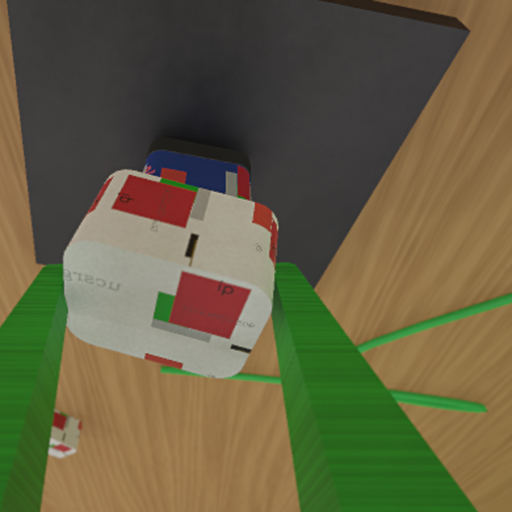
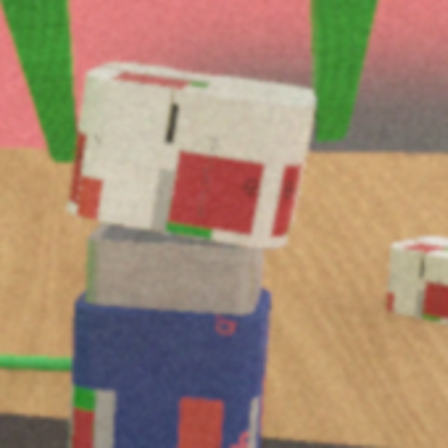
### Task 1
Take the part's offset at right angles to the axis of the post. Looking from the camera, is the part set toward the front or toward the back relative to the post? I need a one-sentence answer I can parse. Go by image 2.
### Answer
It is set toward the front.
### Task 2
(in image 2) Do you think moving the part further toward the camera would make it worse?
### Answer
Yes
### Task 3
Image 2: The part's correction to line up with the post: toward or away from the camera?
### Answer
Away
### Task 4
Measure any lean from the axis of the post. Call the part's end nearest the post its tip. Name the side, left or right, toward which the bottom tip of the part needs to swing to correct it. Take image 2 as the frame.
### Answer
right
